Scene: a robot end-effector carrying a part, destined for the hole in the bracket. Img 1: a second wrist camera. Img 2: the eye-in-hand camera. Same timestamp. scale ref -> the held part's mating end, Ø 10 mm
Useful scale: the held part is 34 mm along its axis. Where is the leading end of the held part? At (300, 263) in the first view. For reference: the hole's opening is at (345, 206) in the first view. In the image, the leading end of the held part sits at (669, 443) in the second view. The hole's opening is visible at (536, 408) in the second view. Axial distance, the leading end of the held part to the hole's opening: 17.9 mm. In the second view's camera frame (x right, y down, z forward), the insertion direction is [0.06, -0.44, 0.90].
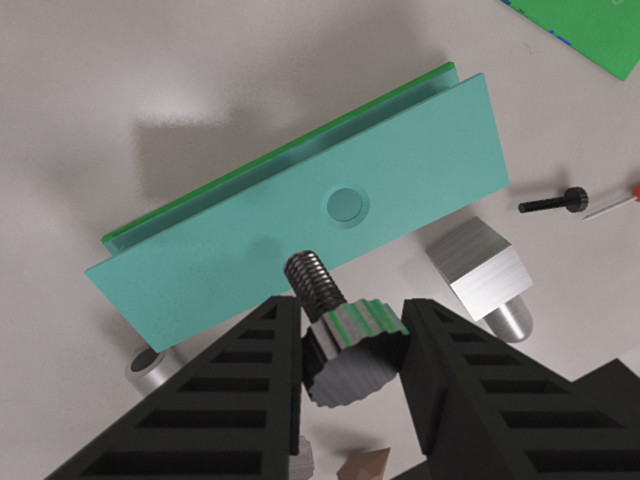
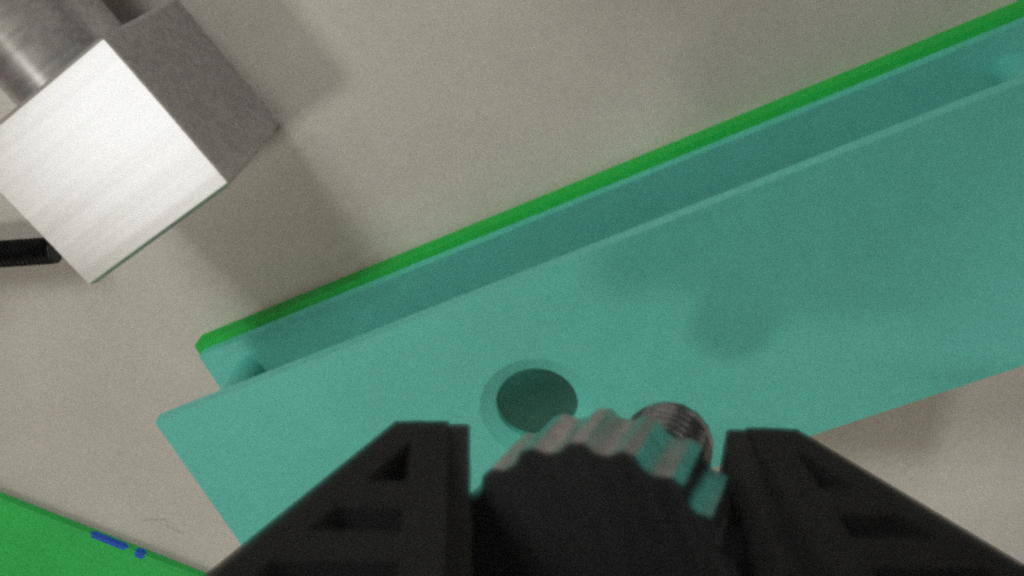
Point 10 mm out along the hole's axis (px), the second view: (532, 453)
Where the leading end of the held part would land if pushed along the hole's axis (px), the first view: (293, 233)
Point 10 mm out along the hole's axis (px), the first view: (352, 220)
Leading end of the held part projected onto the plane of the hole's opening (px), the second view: (659, 360)

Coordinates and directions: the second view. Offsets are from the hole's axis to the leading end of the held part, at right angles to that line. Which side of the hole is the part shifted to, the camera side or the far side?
The camera side, 6.8 mm.

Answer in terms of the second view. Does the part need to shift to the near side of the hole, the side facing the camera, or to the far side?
far
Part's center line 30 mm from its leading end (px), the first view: (355, 357)

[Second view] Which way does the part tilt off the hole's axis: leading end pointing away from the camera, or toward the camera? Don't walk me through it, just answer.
Away

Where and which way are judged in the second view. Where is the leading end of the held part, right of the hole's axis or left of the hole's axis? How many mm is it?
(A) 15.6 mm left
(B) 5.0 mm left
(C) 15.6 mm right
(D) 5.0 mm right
C

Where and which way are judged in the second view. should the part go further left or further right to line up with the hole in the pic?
further left
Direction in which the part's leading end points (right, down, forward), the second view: [0.33, -0.20, 0.92]

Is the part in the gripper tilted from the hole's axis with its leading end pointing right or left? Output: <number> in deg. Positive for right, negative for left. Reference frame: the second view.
15
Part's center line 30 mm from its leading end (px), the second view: (599, 566)
